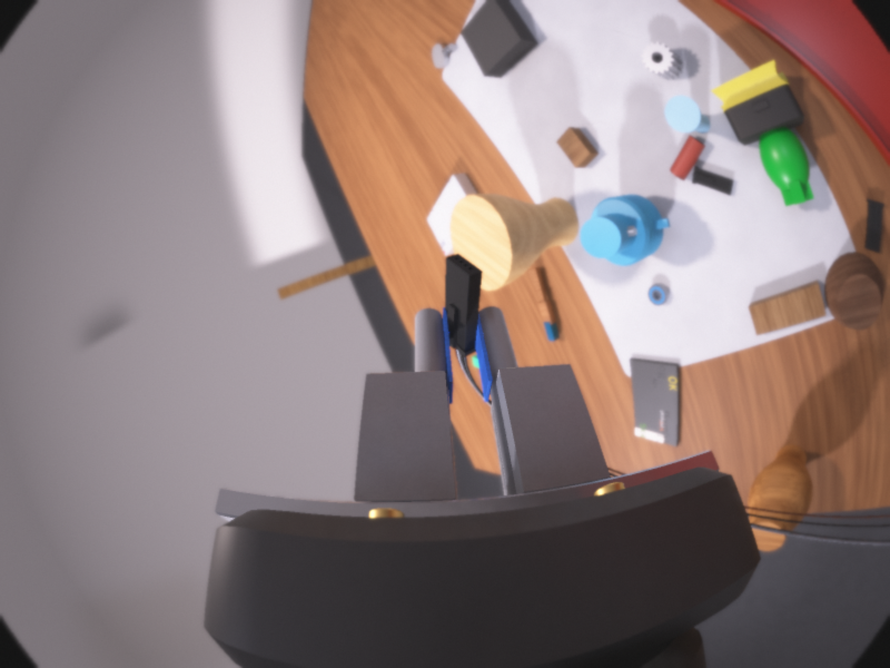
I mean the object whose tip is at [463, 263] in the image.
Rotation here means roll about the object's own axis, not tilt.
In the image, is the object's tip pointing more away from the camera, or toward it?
Toward
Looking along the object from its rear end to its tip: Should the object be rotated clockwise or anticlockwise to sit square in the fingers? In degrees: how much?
30° anticlockwise
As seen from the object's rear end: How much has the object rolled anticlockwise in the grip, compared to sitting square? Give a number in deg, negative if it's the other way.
-30
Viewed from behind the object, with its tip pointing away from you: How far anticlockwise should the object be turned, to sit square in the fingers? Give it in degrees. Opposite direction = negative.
30
